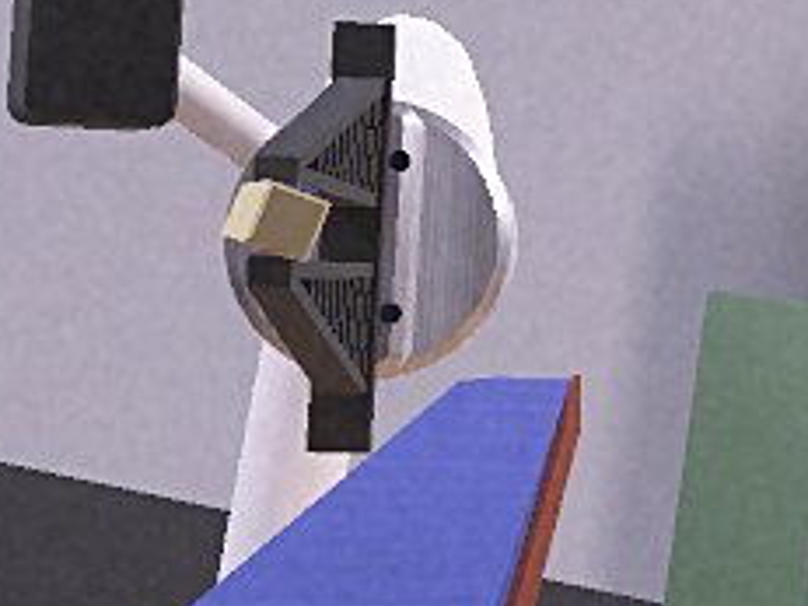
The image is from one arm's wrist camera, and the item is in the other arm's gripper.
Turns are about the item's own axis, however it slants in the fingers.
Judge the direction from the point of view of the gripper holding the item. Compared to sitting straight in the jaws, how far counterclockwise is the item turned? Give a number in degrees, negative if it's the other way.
18

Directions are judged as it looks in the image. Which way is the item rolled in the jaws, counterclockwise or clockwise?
clockwise

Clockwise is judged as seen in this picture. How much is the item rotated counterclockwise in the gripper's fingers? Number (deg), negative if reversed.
-18

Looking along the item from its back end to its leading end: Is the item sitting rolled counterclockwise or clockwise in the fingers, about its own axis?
counterclockwise
